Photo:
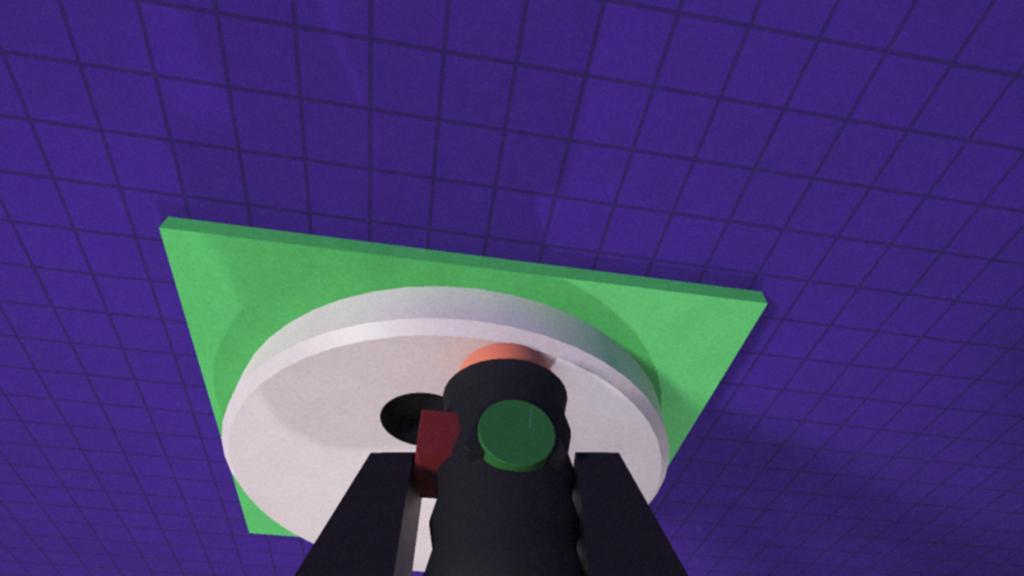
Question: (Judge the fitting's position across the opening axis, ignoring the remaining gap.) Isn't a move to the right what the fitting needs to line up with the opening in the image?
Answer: No
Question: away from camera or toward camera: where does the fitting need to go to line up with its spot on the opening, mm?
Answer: away from camera, 16 mm
